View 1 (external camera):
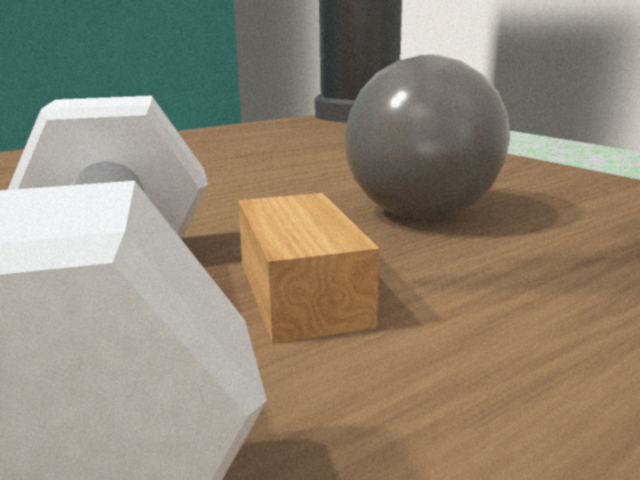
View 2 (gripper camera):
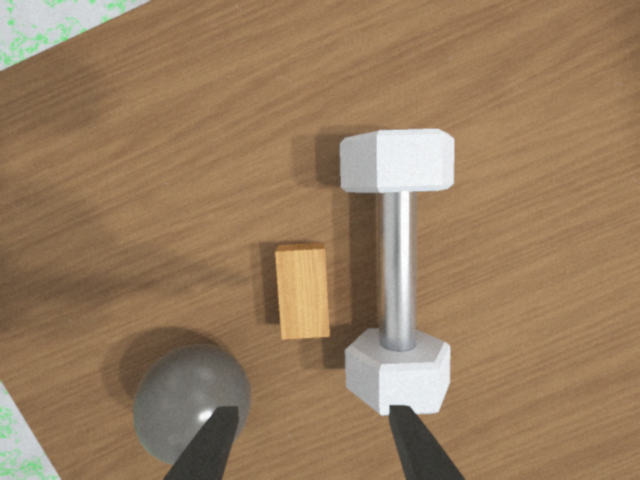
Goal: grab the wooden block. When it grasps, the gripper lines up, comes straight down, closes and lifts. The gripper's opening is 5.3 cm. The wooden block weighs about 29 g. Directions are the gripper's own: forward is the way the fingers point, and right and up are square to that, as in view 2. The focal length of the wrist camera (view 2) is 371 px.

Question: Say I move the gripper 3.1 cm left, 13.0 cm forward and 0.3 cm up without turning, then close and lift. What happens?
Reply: A finger hits the wooden block on the way in.

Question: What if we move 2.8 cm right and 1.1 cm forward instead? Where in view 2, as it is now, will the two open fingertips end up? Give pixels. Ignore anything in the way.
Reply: (318, 394) and (455, 393)

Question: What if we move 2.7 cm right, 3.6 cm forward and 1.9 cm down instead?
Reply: (315, 402) and (430, 401)
